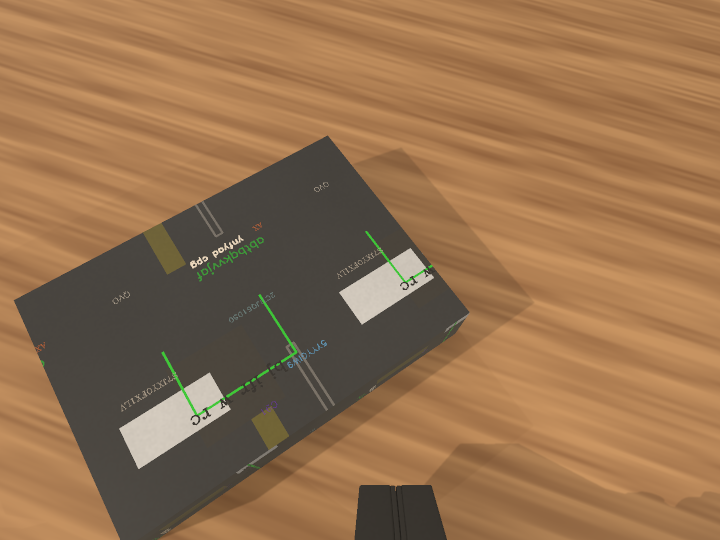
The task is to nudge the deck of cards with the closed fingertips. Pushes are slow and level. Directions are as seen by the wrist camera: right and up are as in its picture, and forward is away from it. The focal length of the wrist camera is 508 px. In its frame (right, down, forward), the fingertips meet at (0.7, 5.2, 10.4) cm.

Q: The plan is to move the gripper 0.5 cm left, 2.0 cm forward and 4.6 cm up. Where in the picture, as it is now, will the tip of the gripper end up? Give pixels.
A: (366, 291)

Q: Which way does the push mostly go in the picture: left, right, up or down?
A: up

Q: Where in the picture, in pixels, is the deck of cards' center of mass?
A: (249, 318)

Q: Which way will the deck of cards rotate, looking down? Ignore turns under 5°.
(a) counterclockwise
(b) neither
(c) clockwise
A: a

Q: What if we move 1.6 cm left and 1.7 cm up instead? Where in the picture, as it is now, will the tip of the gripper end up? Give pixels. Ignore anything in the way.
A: (315, 440)

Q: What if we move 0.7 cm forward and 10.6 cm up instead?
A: (390, 21)
